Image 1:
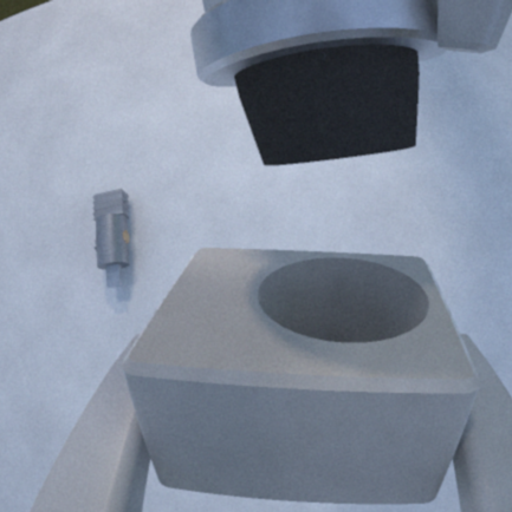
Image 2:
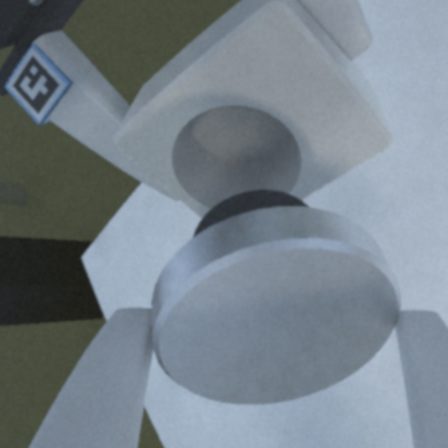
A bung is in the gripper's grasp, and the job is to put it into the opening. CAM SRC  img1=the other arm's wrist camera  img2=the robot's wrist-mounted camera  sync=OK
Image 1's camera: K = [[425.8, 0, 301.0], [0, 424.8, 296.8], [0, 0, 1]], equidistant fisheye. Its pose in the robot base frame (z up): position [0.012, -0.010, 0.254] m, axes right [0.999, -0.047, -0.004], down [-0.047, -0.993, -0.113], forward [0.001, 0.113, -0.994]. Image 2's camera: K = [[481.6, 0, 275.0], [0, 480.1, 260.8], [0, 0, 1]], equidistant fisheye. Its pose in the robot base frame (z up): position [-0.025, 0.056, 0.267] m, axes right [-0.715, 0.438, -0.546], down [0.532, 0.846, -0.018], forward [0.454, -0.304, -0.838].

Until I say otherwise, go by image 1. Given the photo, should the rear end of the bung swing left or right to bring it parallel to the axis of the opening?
Right

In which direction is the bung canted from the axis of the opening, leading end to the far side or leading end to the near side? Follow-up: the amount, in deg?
5.9° to the near side

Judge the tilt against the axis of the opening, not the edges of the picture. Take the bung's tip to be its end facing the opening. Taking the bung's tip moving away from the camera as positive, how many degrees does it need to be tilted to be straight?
5.9°

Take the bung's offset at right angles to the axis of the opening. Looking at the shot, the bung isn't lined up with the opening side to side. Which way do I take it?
Right

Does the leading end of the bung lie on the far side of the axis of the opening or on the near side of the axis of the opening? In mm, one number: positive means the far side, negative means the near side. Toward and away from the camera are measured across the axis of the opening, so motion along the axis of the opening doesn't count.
6

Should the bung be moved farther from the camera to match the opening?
No
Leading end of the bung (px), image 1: (339, 153)
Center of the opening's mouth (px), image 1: (343, 292)
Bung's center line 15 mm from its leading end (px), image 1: (326, 68)
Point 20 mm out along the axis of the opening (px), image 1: (351, 183)
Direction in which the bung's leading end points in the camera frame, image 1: [0.15, 0.91, 0.38]
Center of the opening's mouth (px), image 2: (236, 163)
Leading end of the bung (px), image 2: (256, 243)
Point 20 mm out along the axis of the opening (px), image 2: (229, 217)
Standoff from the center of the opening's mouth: 24 mm
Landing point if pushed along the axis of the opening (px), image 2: (260, 176)
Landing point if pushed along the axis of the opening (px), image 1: (333, 276)
